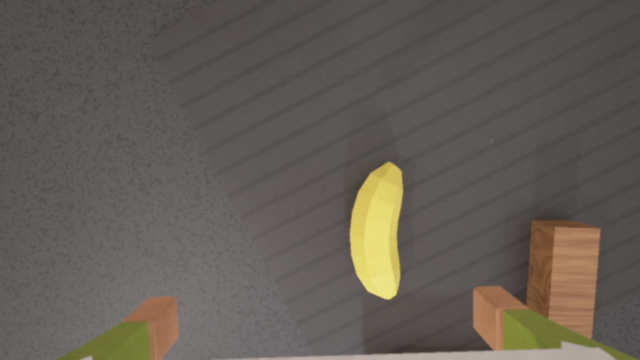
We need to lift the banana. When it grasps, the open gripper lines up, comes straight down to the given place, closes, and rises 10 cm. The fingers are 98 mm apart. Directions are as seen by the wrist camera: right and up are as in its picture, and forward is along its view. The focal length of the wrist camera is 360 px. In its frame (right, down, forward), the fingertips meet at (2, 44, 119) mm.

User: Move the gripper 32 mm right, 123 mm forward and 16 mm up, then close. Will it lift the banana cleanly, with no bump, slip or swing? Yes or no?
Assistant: Yes

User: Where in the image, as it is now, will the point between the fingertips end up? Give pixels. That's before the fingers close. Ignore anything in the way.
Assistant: (370, 221)

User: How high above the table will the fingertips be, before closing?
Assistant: 8 mm

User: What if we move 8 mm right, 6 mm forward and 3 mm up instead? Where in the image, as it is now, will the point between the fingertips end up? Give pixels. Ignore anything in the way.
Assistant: (347, 297)

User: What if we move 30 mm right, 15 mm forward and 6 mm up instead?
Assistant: (403, 281)

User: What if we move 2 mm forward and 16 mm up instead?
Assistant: (325, 261)
